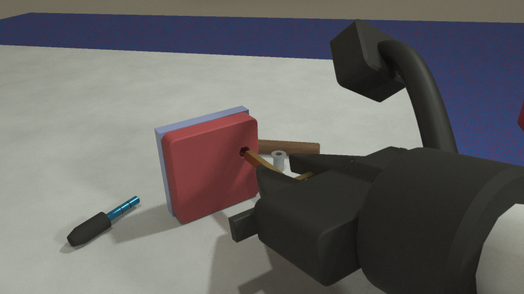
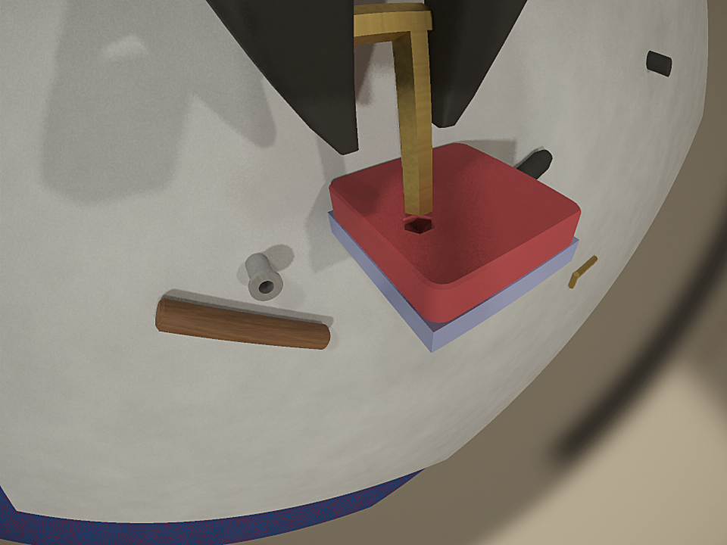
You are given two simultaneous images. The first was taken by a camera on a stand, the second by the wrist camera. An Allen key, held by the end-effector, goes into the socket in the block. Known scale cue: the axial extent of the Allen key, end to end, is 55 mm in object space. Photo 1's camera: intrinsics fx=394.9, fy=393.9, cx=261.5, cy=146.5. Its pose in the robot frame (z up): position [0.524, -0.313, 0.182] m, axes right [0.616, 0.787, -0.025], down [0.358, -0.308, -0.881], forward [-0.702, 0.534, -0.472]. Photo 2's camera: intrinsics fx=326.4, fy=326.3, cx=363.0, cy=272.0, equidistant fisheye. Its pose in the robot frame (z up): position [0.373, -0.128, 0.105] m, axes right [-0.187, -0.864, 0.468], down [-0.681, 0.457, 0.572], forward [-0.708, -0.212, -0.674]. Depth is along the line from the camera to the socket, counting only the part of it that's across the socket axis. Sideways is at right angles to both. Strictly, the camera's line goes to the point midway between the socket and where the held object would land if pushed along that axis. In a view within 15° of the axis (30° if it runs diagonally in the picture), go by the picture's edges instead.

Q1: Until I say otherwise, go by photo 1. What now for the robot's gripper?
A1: It's lined up and straight, so slide it straight in.
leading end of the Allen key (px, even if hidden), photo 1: (248, 154)
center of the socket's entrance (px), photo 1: (244, 152)
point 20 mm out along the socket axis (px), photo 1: (259, 163)
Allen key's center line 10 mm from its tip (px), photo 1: (255, 160)
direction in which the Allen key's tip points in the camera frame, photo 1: [-0.55, -0.38, 0.74]
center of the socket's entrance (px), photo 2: (418, 223)
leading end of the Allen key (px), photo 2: (418, 209)
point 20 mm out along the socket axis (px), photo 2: (417, 161)
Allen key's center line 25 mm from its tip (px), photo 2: (415, 125)
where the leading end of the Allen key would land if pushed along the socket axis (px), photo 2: (418, 223)
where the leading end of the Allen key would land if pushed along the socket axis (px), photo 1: (244, 152)
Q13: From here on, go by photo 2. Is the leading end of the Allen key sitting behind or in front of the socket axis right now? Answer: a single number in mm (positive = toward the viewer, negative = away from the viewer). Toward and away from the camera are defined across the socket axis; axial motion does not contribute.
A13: 0.0
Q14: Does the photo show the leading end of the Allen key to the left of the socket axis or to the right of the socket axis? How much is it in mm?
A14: 0.0 mm
